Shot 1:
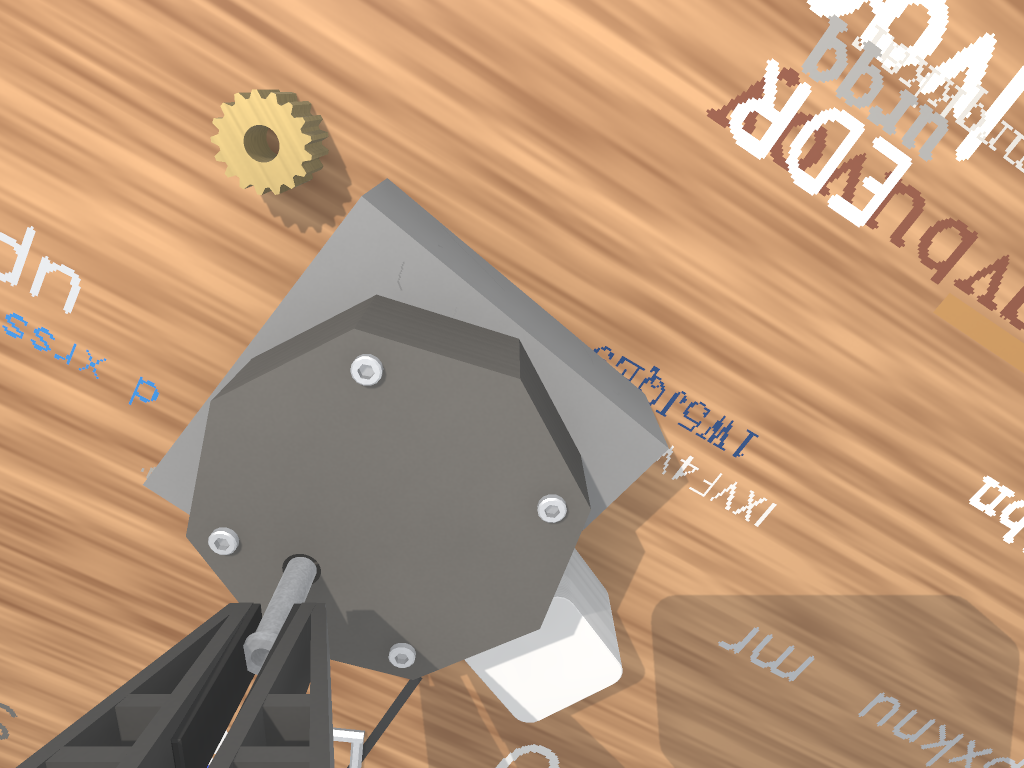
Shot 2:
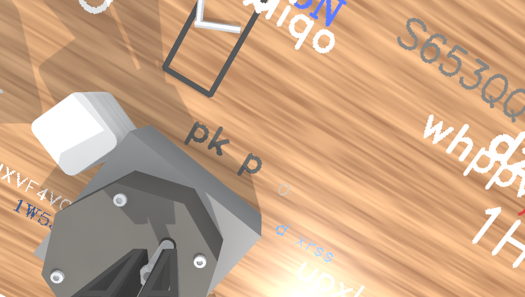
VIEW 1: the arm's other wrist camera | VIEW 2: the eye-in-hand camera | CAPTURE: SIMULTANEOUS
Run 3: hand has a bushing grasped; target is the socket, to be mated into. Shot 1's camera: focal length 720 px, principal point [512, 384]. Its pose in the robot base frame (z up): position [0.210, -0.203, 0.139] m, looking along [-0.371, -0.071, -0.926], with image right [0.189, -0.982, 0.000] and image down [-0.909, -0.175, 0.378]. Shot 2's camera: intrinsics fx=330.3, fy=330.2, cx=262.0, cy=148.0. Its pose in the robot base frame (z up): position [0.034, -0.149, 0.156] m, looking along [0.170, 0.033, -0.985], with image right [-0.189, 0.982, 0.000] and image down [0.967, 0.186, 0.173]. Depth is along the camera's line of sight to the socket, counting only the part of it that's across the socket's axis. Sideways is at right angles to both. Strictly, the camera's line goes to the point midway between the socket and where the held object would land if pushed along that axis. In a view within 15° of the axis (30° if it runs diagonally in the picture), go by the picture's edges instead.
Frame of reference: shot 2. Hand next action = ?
It's lined up and straight, so slide it straight in.
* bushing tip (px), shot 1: [301, 569]
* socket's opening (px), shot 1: [301, 569]
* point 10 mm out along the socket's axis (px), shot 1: [287, 601]
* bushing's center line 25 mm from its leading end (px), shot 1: [263, 657]
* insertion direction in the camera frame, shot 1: [0.00, -0.38, 0.93]
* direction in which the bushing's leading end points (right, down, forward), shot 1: [0.00, -0.38, 0.93]
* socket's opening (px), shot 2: [167, 245]
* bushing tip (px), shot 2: [167, 246]
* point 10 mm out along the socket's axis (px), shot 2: [160, 256]
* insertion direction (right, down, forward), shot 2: [0.00, -0.17, 0.98]
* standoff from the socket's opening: 0 mm
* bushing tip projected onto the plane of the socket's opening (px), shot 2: [167, 246]
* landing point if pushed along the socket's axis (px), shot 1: [302, 568]
